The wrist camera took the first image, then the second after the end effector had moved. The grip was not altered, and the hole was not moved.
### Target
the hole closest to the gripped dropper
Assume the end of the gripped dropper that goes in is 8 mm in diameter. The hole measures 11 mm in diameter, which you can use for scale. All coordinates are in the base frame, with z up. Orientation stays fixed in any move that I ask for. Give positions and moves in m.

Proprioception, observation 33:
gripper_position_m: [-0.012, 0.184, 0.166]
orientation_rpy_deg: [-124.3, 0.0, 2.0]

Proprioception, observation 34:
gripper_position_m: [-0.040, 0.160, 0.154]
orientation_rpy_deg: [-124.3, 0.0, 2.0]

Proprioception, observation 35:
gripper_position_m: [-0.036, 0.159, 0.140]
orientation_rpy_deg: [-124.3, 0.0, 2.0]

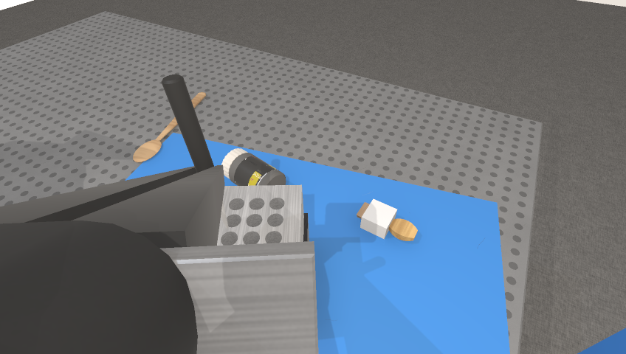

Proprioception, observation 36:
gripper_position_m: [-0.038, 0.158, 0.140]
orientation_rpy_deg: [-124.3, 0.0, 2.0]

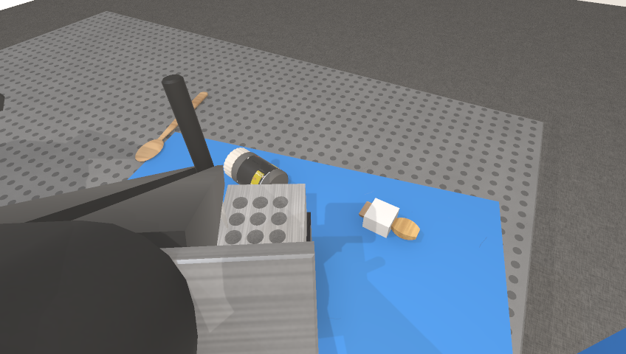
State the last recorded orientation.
[-124.3, 0.0, 2.0]
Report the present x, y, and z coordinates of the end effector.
[-0.038, 0.158, 0.140]
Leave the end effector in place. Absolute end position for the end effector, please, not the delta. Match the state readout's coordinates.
[-0.038, 0.158, 0.140]
